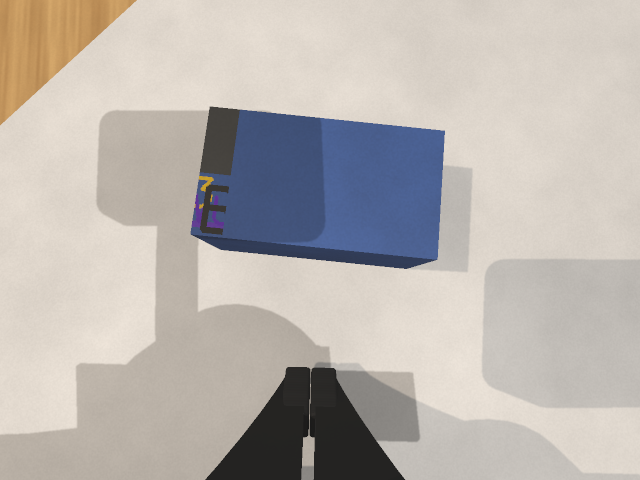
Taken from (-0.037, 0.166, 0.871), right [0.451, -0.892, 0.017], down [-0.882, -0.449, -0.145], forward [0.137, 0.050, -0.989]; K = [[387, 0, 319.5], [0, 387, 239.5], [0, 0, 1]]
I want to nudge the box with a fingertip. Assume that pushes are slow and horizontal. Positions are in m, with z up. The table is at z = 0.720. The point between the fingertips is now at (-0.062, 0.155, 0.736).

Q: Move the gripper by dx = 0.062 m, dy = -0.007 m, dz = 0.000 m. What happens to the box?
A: It slides, and turns counterclockwise by about 25° (seen from above).

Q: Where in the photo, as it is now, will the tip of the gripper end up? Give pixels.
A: (407, 225)
